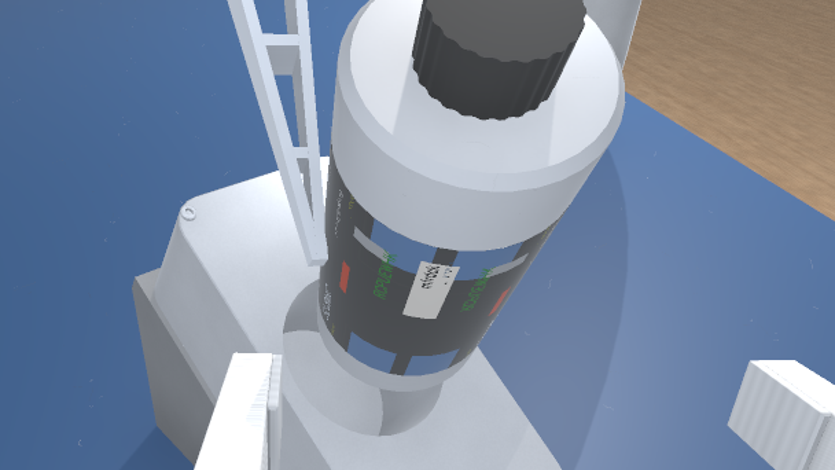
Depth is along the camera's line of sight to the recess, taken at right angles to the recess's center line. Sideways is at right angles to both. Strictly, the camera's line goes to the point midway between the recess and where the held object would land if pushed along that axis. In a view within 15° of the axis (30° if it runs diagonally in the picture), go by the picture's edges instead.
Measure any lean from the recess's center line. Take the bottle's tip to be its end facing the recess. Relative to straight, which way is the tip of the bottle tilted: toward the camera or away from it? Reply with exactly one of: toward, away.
away
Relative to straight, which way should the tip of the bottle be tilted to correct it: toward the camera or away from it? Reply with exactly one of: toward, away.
toward
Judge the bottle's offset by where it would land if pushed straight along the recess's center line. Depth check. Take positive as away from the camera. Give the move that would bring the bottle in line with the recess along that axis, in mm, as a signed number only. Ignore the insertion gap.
-2.0
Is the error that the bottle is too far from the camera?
Yes
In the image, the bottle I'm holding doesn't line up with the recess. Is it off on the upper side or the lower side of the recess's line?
upper
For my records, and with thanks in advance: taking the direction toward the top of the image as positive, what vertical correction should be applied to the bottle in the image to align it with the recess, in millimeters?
-1.1 mm
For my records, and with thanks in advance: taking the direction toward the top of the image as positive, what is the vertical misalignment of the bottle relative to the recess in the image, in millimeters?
+1.1 mm
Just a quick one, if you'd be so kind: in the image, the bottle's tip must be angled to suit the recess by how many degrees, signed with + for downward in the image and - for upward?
-12°
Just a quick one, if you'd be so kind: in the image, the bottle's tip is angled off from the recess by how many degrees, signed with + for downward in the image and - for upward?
+12°
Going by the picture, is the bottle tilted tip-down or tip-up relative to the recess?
tip-down
